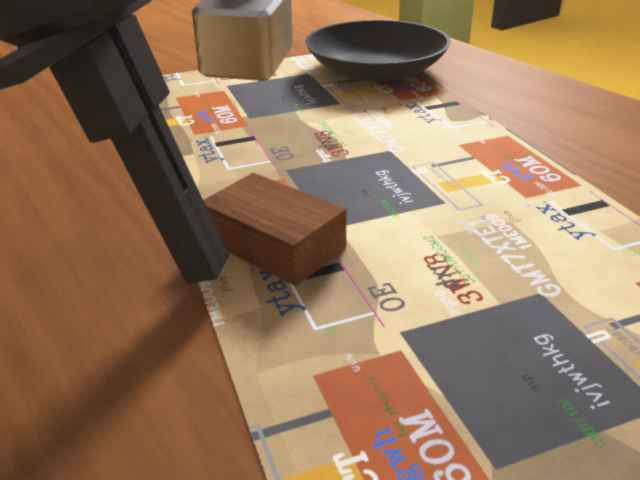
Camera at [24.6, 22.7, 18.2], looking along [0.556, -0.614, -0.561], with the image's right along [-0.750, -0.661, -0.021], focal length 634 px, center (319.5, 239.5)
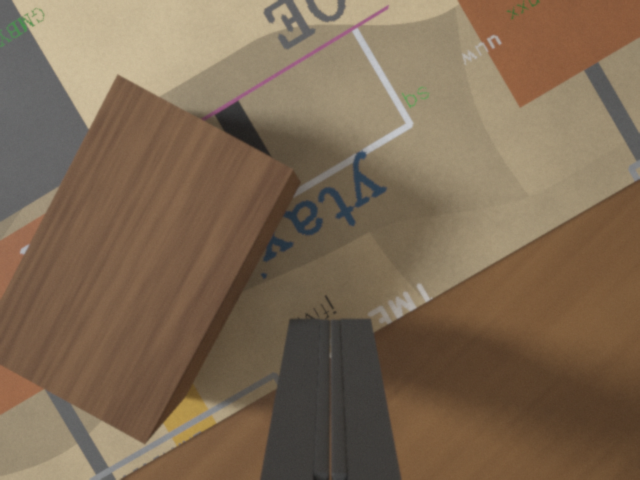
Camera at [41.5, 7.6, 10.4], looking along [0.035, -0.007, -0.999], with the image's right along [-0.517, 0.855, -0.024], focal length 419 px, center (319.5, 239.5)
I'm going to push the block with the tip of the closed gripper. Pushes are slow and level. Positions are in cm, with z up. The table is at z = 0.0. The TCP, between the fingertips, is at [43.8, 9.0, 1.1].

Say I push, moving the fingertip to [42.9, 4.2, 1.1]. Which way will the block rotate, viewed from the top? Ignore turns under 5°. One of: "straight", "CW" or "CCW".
CCW
